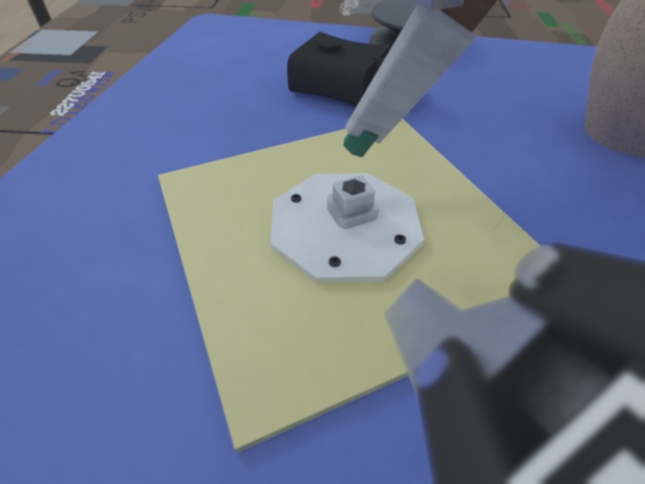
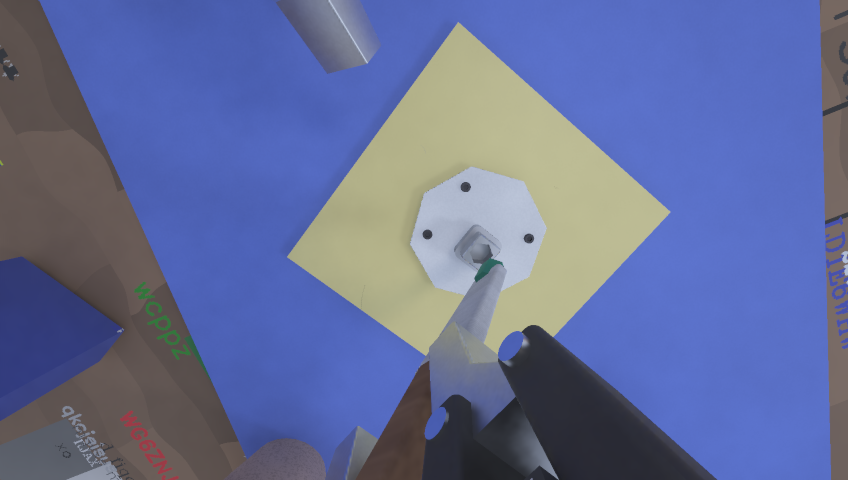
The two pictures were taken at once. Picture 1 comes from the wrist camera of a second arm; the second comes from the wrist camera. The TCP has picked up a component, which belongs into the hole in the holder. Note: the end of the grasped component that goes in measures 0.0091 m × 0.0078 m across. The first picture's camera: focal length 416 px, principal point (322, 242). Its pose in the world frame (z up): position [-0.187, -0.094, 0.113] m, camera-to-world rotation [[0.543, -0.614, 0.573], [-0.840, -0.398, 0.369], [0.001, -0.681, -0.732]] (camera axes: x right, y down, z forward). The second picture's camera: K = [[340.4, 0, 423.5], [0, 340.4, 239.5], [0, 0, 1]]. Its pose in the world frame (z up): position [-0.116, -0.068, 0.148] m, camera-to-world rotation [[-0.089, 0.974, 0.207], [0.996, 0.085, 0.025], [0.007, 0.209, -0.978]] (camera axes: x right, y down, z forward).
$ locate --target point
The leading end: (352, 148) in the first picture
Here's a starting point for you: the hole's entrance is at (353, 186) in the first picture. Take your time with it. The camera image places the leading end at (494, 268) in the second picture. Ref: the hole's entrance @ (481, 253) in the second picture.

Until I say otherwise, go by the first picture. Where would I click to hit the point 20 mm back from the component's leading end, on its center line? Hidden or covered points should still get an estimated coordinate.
(389, 99)
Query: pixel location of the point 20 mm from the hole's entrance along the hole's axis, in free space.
(357, 138)
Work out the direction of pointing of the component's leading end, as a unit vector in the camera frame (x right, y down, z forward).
[-0.52, 0.63, 0.58]
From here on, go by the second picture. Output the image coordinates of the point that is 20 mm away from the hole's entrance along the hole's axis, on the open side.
(491, 268)
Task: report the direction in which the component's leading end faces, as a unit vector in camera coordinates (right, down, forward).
[0.43, -0.47, 0.77]
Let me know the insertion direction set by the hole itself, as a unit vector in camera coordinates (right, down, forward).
[-0.01, -0.21, 0.98]
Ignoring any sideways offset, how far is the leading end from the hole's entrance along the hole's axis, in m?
0.014 m
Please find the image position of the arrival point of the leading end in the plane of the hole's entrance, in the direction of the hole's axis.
(486, 257)
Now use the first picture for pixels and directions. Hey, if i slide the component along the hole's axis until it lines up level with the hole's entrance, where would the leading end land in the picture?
(350, 182)
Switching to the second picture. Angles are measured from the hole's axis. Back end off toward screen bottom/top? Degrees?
Toward screen bottom, 18°
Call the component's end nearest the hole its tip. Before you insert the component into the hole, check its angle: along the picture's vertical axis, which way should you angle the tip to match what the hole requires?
Down
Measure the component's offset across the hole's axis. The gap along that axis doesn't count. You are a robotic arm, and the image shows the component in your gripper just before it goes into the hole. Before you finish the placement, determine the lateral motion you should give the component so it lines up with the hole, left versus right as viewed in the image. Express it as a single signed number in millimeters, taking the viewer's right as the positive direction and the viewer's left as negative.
-2 mm
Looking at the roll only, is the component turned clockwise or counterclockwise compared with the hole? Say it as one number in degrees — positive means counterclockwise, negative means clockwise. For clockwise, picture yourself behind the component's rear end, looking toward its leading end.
-2
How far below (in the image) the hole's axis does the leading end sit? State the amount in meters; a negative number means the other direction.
0.002
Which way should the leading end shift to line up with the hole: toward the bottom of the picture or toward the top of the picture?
Up
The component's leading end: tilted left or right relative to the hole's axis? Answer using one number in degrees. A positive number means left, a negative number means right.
-26
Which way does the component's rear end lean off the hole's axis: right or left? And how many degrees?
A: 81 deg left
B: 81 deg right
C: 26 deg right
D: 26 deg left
D
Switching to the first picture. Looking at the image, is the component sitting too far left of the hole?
Yes
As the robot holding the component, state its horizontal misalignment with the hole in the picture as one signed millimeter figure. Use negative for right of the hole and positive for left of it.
+1 mm
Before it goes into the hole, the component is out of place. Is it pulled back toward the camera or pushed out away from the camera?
Pushed out
